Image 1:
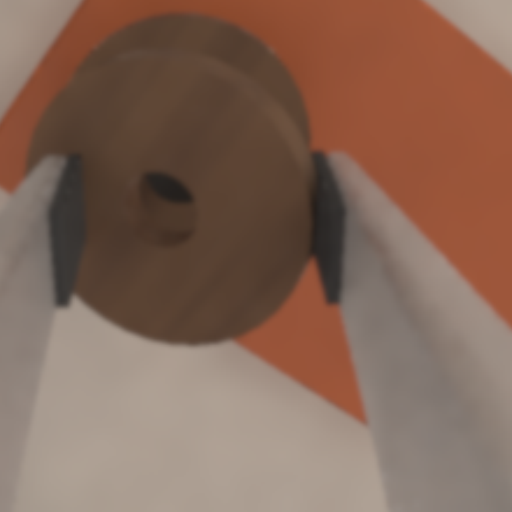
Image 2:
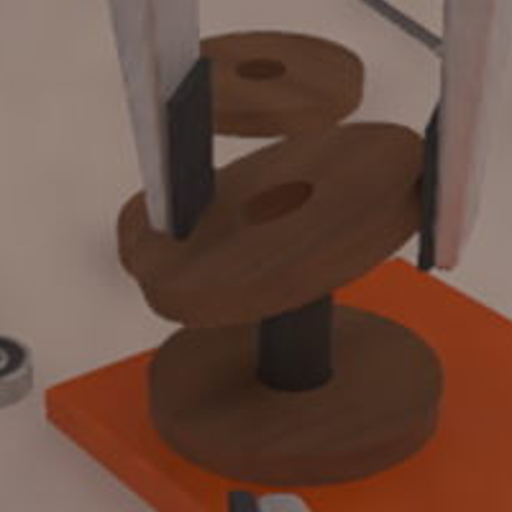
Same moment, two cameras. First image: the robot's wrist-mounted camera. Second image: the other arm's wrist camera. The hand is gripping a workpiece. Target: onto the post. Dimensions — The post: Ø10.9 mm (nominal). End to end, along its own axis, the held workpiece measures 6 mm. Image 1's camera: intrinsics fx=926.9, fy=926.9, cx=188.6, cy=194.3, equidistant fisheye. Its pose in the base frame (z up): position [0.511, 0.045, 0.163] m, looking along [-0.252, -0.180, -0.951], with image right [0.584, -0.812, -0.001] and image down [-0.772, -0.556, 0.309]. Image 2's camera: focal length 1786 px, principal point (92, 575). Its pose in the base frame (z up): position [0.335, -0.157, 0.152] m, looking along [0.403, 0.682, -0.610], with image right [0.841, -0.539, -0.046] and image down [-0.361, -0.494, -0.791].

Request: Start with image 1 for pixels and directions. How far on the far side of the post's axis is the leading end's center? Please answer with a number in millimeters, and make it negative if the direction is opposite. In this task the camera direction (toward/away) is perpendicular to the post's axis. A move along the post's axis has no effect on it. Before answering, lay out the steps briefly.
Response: Image 1: leading end at (174, 195), post at (181, 170)
Image 2: leading end at (289, 238), post at (296, 285)
Let g be the gap along the axis, d the offset away from image 1's camera, and s the offset to the right in image 1
s ≈ -0.8 mm
In image 1 it looks 3.7 mm out along the axis: 0.28 g + 0.96 d + 0.01 s = 3.7
In image 2 it looks 6.4 mm out along the axis: 0.88 g - 0.45 d - 0.15 s = 6.4
Solving: g = 7.9 mm, d = 1.5 mm
So: 1.5
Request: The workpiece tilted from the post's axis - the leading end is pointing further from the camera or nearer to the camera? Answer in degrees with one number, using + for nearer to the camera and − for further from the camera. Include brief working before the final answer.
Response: Leading end at (174, 195)
10 mm back along its center line: (147, 221)
If it were straight, that would be at (173, 218)
The difference has a component of 6.1 px further from the camera
At about 6.97 px/mm, that's 6.1 / 6.97 = 0.9 mm
Its rear end leans asin(0.9 / 10) = 5° that way, so its leading end points nearer to the camera
So: 5
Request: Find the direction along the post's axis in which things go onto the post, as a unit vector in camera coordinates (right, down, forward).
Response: [0.00, -0.31, 0.95]
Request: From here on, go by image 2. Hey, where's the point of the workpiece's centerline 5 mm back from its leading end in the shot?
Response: (276, 207)
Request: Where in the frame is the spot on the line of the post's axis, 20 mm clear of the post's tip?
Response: (299, 154)
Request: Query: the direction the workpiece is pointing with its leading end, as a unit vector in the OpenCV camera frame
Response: [0.40, 0.76, 0.51]
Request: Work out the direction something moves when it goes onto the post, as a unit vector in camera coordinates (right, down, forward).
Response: [0.05, 0.79, 0.61]
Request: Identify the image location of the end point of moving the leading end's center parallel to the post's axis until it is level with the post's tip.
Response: (288, 289)
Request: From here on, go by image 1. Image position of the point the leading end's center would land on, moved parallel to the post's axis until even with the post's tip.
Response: (175, 179)
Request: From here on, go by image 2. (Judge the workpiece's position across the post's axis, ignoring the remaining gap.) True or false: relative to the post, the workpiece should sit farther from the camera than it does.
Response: True
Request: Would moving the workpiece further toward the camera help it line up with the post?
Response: No
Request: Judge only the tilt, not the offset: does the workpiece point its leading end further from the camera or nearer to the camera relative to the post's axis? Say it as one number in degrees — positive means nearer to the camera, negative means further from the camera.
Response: 2
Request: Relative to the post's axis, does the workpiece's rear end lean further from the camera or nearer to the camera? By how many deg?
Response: Further, 2°
